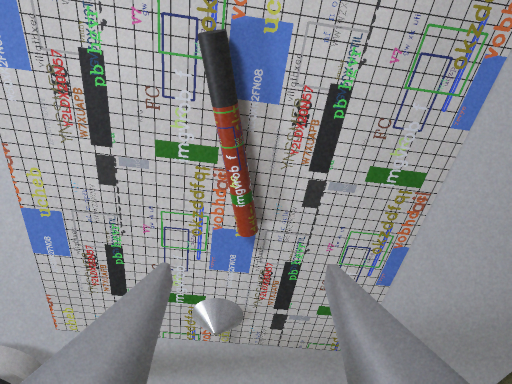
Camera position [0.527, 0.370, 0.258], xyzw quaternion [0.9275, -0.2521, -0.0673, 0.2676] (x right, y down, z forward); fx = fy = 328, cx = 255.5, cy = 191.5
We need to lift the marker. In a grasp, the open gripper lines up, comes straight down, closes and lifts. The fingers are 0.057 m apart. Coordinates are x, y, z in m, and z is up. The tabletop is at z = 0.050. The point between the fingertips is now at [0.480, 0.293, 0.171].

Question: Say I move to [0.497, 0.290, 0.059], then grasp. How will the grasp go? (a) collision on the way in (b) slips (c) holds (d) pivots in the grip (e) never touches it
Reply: a

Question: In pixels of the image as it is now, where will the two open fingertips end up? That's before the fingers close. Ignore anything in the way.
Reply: [231, 139] and [318, 140]

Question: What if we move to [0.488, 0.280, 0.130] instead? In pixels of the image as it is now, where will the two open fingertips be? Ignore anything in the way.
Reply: [220, 222] and [337, 223]

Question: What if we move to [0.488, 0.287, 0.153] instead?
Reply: [205, 244] and [341, 245]

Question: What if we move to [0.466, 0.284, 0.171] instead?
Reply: [158, 299] and [303, 300]

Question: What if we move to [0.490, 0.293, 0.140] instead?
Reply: [203, 213] and [332, 214]
